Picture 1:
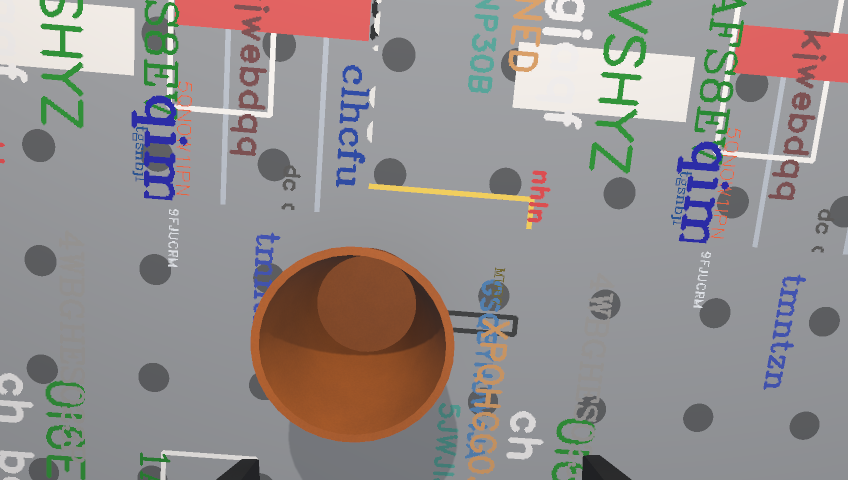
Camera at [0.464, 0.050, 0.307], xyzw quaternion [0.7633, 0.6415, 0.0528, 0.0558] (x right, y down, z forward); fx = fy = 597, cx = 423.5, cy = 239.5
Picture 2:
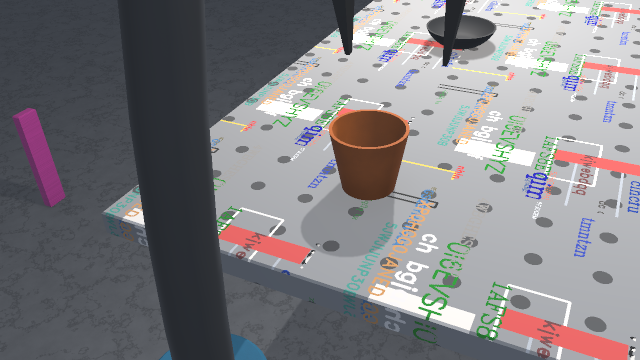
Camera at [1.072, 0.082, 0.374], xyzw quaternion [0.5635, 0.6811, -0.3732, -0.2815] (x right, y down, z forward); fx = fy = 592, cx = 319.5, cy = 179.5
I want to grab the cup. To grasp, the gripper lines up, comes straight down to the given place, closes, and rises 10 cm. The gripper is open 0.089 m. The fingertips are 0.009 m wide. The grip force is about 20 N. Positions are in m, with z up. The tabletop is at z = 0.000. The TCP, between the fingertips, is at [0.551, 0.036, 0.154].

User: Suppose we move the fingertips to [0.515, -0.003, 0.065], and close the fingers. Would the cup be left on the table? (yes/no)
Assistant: yes

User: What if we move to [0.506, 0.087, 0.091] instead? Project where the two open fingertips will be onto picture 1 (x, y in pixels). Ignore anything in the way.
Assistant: [415, 244] and [658, 242]

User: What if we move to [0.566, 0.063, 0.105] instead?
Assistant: [377, 423] and [624, 421]

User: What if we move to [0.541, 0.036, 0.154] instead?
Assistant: [251, 439] and [577, 435]

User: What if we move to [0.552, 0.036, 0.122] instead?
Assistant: [285, 422] and [556, 419]

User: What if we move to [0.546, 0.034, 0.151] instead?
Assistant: [253, 450] and [571, 447]

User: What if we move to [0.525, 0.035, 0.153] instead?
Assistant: [237, 384] and [567, 381]
